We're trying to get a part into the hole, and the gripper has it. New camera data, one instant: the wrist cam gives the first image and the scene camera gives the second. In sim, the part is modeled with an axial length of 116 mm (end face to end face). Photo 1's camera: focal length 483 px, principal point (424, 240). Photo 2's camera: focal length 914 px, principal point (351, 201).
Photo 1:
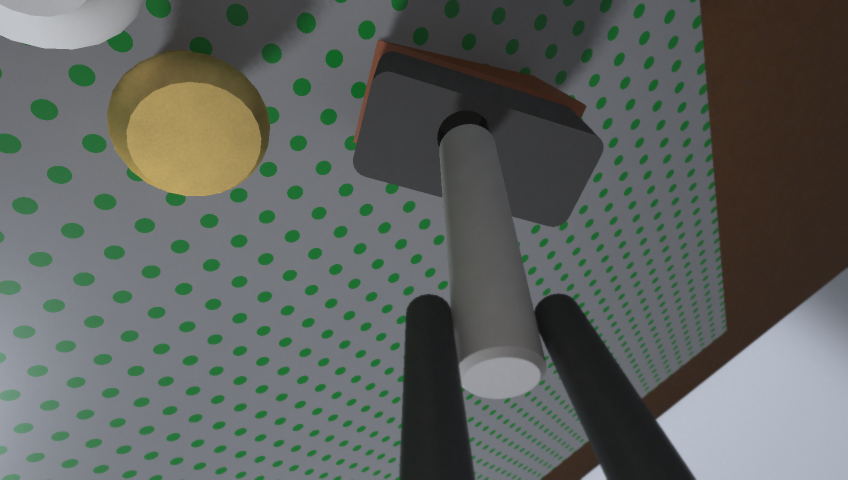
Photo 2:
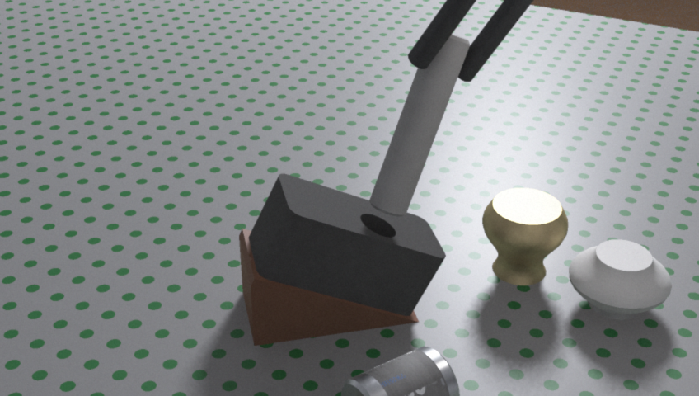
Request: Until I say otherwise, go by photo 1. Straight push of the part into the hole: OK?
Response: No. Swing the part's tail end 3° to the right and 11° nearer to the camera, pivoting on its tip. Then guide it straight in.
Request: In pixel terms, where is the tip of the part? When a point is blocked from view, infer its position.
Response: (466, 146)
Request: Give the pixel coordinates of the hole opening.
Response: (464, 137)
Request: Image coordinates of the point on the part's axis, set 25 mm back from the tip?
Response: (471, 180)
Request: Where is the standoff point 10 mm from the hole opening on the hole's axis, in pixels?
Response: (466, 145)
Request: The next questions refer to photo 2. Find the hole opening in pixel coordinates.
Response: (378, 225)
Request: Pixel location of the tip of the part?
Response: (386, 209)
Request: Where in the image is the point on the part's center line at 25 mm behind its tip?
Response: (400, 173)
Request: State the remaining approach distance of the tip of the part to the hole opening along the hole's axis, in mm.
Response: 12.1 mm
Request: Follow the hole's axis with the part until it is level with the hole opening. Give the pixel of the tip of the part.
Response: (378, 225)
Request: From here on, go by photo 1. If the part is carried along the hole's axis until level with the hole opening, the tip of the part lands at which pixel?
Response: (464, 137)
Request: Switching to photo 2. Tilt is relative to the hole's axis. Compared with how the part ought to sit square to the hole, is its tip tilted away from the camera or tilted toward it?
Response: Toward it
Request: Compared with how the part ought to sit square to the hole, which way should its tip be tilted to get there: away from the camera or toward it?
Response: Away from the camera
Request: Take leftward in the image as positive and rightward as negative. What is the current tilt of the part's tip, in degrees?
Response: -8°
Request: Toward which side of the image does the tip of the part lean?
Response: Right
